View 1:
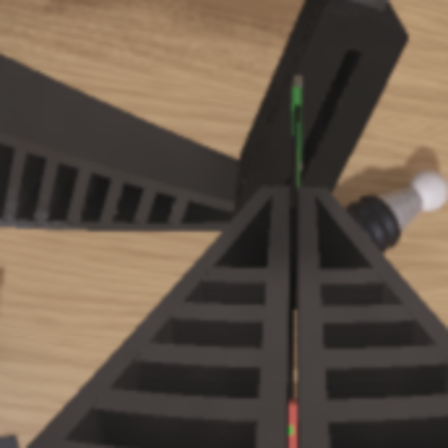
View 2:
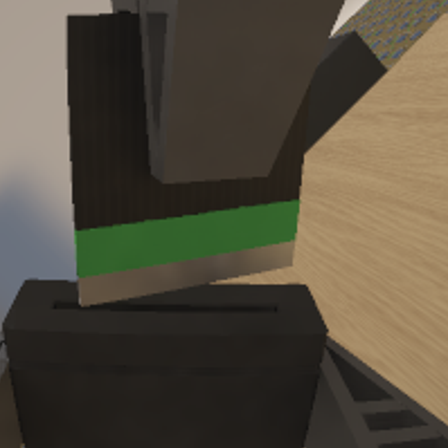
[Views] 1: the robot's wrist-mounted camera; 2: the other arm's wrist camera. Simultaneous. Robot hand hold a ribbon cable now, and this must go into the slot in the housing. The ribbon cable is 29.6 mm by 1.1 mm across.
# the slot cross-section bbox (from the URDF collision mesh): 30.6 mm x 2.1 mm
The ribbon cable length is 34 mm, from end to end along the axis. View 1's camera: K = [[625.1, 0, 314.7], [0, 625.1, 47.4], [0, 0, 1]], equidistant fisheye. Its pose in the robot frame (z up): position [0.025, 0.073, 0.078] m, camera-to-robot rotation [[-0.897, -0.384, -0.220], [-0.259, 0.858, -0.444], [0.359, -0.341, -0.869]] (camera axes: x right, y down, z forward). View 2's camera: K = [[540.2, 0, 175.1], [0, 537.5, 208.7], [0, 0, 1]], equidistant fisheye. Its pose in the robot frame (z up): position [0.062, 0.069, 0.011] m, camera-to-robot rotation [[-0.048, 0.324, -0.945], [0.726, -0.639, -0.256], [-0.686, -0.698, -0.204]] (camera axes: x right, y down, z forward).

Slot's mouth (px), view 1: (315, 135)
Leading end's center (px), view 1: (296, 164)
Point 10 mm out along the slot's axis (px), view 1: (319, 168)
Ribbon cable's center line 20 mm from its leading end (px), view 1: (294, 243)
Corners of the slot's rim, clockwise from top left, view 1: (348, 49), (361, 54), (286, 210), (274, 207)
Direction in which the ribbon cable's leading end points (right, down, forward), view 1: [-0.01, -0.33, 0.94]
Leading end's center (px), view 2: (193, 283)
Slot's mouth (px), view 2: (165, 306)
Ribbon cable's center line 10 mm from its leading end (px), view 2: (195, 212)
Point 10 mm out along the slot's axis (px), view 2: (166, 239)
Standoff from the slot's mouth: 4.7 mm
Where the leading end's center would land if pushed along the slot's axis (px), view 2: (191, 314)
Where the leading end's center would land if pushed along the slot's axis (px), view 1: (295, 149)
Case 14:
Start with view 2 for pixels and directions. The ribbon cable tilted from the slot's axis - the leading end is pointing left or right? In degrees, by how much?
0°
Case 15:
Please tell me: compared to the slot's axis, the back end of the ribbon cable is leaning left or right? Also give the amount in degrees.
0°
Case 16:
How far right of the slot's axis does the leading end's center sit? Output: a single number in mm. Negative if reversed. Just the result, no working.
+3.5
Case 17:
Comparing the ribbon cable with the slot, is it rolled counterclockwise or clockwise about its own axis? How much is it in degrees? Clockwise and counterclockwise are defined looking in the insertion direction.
21° counterclockwise
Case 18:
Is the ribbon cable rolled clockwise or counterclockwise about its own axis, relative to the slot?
Counterclockwise
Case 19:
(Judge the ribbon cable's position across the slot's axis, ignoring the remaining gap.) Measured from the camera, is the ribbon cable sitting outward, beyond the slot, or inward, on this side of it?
Inward
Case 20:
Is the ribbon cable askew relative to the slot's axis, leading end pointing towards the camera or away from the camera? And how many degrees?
3° away
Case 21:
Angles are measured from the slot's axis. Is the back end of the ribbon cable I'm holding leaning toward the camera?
Yes.
